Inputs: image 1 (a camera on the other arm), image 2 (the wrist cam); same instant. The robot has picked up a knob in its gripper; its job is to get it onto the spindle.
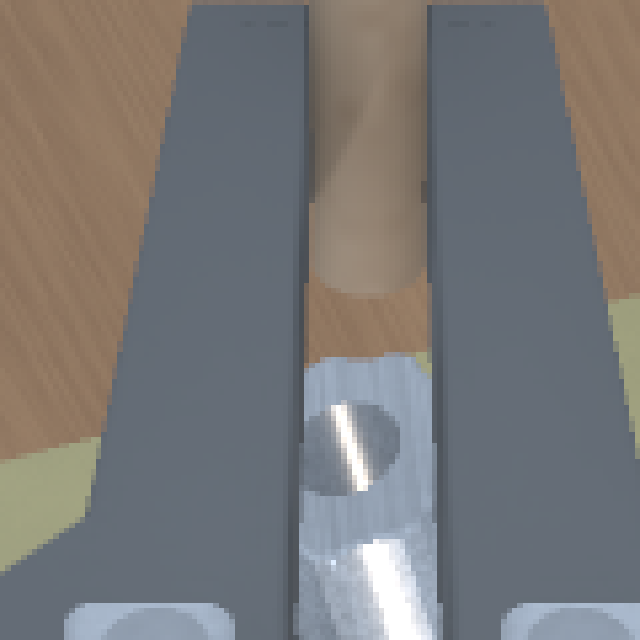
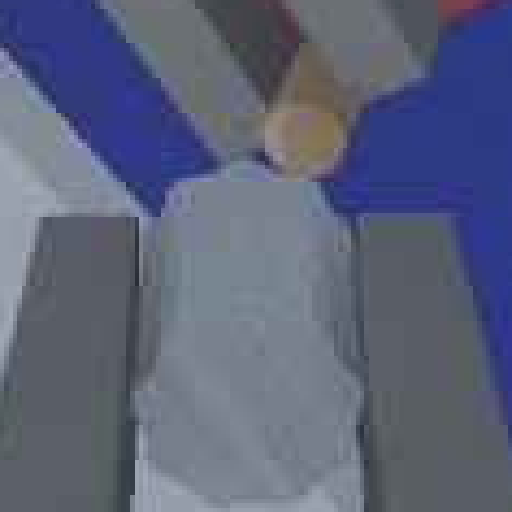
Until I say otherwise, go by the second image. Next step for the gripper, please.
Tilt the knob's tail end 14 degrees to the left and 6 degrees further from the camera, pivoting on its leading end. Move the knob 0.6 mm to the right and 1.5 mm nearer to the camera. Then push it straight on.
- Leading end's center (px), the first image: (344, 448)
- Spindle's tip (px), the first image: (369, 260)
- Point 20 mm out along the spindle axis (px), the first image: (370, 535)
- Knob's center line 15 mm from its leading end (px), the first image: (399, 616)
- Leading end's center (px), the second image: (247, 248)
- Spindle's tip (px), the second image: (303, 140)
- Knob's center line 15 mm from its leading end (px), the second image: (248, 375)
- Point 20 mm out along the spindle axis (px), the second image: (240, 284)
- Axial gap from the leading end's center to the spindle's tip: 13.9 mm
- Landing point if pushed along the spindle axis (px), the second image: (290, 151)
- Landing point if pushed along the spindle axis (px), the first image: (343, 256)
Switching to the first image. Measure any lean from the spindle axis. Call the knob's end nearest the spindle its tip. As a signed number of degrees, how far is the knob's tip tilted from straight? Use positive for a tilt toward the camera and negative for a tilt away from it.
+8°
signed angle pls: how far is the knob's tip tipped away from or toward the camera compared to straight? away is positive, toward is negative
-8°
